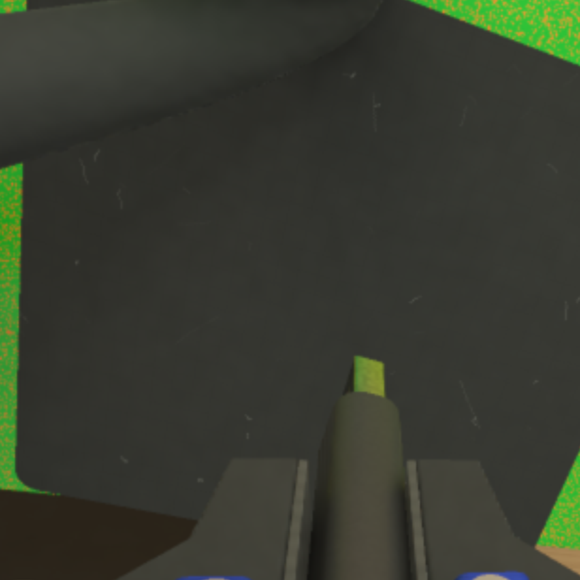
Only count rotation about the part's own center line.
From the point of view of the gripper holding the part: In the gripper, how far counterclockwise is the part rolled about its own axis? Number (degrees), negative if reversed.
-15.5
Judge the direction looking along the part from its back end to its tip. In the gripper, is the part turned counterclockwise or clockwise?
Clockwise
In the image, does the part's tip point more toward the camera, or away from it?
Away
